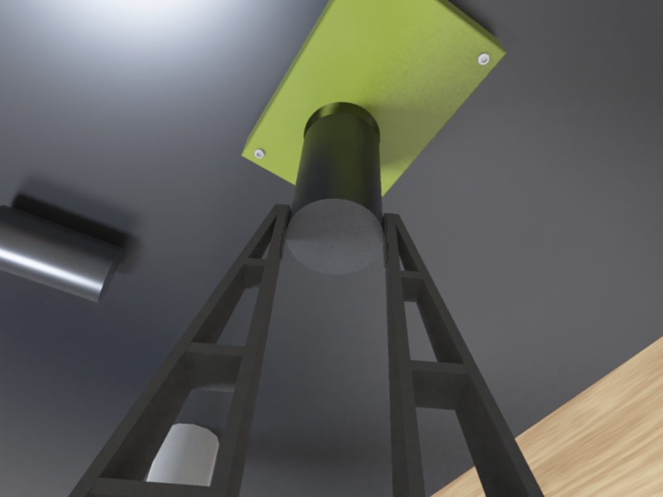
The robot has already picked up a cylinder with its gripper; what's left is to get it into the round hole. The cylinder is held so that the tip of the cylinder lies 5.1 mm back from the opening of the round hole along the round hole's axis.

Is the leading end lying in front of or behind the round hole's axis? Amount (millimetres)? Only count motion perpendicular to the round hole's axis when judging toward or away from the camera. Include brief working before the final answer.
Leading end at x=341, y=148, round hole at x=341, y=138
Gap along the axis ≈ 5.1 mm
Pushed straight in, it lands at x=341, y=142
Its miss has a component of 3.7 px away from the viewer
Scale that way ≈ 2.36 px/mm
Offset = 3.7 / 2.36 = 1.6 mm
So: 1.6 mm behind
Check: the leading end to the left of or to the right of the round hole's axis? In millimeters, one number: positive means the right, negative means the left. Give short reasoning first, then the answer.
Leading end at x=341, y=148, round hole at x=341, y=138
Gap along the axis ≈ 5.1 mm
Pushed straight in, it lands at x=341, y=142
Its miss has a component of 0.0 px to the left
Scale that way ≈ 2.61 px/mm
Offset = 0.0 / 2.61 = 0.0 mm
So: 0.0
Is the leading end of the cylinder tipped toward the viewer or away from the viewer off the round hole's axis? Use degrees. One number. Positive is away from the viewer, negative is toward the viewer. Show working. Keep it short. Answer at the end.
If it were straight, the cylinder would be seen about 29° from end-on
It's seen about 29° from end-on
Its rear end leans 29 - 29 = 0°
So: 0
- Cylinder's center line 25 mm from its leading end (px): x=338, y=184
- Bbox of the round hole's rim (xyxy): [303, 101, 380, 171]
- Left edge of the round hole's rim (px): x=303, y=135
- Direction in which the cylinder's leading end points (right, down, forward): [0.05, -0.64, 0.77]
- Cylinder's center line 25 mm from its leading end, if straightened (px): x=338, y=184
